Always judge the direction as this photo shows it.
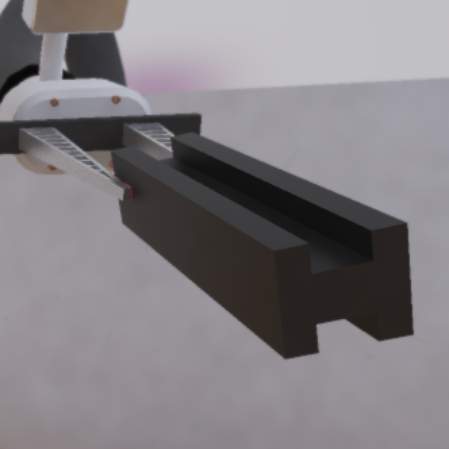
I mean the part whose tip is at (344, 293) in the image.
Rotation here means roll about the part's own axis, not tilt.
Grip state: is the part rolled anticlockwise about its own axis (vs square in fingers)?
yes
